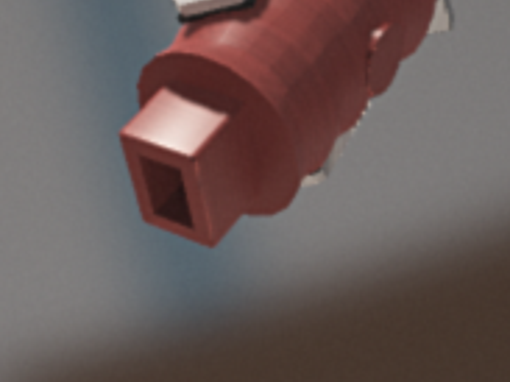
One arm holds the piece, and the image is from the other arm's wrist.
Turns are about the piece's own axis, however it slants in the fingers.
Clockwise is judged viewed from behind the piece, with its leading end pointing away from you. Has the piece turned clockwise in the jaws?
no
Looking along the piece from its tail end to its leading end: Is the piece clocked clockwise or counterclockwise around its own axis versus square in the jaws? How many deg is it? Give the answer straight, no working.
14 degrees counterclockwise
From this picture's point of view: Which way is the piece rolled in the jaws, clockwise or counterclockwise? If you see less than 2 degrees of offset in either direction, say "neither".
clockwise
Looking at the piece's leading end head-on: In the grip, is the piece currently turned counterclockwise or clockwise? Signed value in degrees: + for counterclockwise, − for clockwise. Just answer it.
-14
